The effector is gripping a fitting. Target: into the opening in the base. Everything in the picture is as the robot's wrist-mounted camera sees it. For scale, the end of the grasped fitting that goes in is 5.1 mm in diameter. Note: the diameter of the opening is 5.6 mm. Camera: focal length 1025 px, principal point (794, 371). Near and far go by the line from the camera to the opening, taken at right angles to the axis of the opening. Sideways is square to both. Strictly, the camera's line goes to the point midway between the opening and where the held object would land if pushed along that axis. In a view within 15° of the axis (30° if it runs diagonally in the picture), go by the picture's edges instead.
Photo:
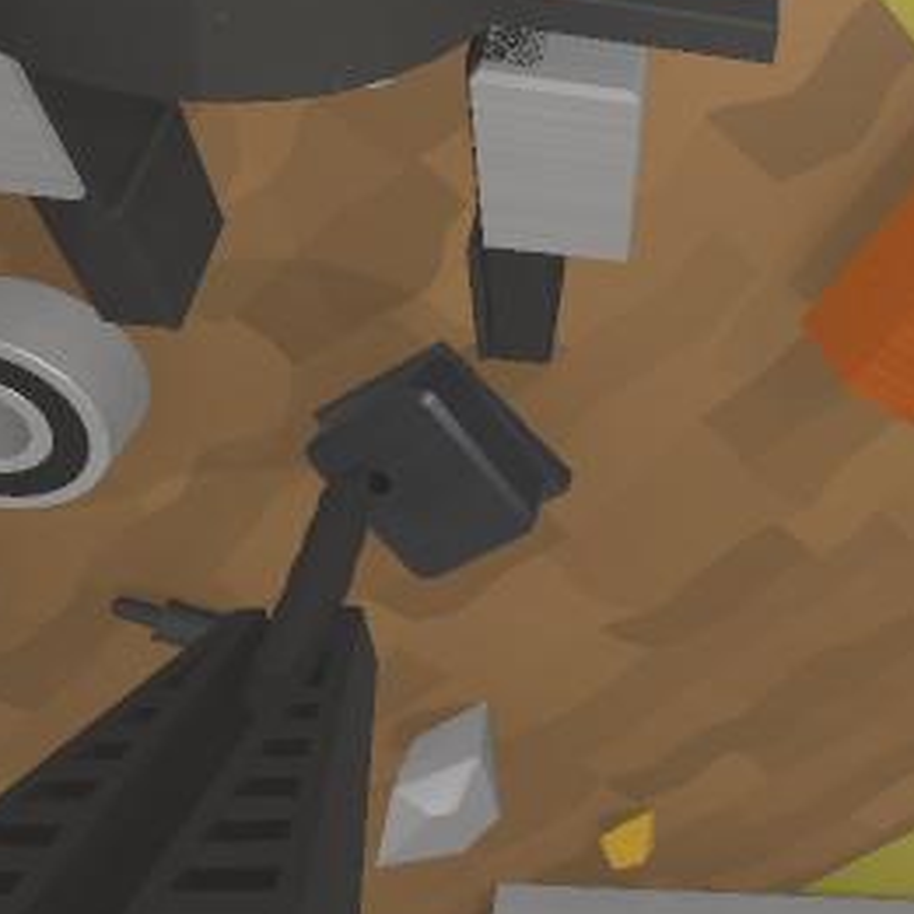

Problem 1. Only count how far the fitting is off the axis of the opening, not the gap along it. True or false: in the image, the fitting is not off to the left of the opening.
False

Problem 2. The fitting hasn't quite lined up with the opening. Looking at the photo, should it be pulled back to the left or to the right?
It should be pulled back to the right.

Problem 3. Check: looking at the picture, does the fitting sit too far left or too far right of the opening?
Too far left

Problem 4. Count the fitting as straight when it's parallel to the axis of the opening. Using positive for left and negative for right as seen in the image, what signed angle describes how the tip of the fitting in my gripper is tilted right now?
8°

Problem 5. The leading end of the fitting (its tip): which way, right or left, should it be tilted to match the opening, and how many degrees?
Right, 8°

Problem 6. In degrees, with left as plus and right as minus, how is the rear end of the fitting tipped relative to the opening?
-8°
